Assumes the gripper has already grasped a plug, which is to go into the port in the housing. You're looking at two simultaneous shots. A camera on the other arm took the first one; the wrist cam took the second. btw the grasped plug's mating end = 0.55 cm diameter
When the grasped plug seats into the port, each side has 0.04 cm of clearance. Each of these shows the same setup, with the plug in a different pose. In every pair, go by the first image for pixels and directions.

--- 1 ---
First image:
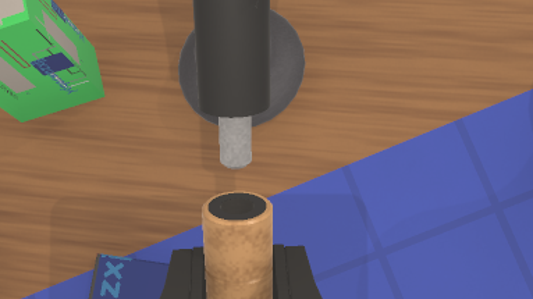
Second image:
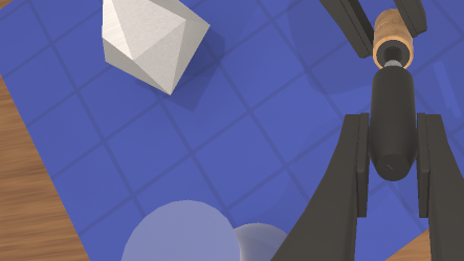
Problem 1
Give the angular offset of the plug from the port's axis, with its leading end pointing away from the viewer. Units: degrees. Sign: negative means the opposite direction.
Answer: 0

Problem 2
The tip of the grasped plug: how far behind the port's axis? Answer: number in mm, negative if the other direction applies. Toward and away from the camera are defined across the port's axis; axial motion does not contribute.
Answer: 0.0
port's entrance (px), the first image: (237, 206)
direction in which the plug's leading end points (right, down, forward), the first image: [0.03, 0.84, 0.54]

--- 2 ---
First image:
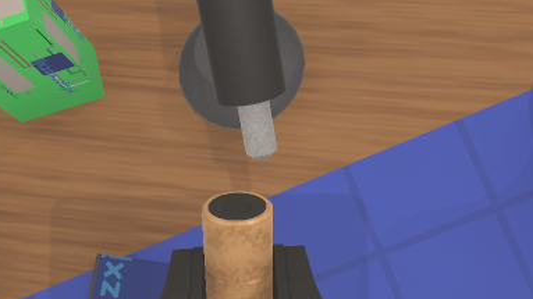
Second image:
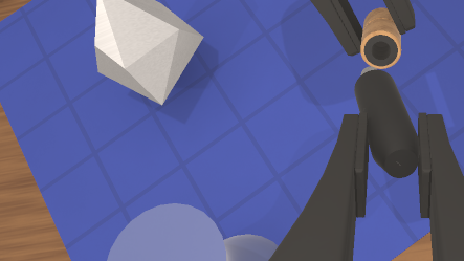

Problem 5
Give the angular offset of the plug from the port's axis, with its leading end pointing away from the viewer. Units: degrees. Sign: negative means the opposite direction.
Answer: -4

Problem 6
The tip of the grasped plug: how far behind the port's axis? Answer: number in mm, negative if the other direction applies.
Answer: +2.2
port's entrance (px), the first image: (237, 206)
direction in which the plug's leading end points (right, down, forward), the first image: [0.19, 0.87, 0.46]

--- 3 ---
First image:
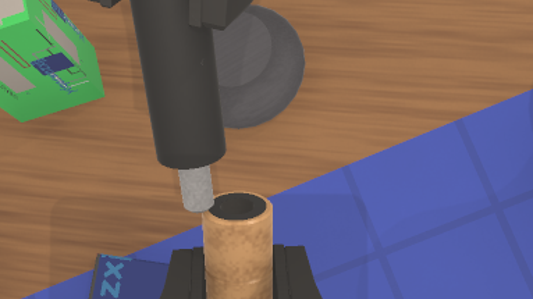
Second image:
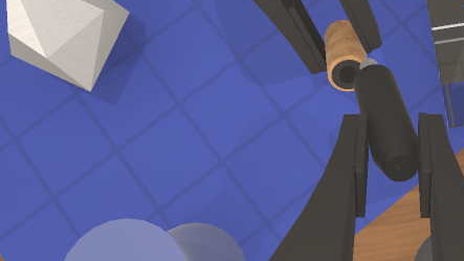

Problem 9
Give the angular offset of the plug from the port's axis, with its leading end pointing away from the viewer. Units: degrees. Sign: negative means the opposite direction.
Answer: +3

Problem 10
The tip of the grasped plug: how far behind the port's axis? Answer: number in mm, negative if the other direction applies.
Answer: -0.5
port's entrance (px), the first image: (237, 206)
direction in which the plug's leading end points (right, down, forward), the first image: [0.11, 0.81, 0.58]

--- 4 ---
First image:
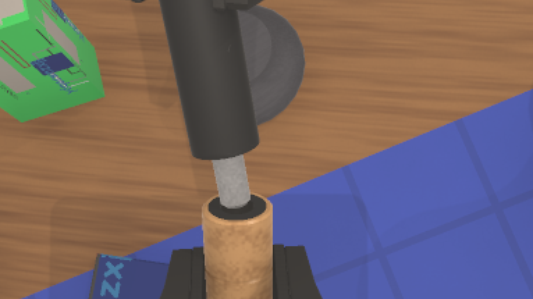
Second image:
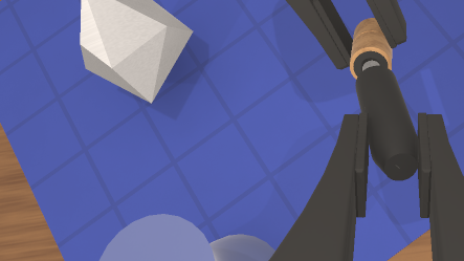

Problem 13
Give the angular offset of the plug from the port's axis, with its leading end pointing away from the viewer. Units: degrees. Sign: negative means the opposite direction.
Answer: -4

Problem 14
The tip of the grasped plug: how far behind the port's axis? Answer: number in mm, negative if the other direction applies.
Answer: 0.0
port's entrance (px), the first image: (237, 206)
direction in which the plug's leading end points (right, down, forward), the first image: [0.18, 0.87, 0.47]
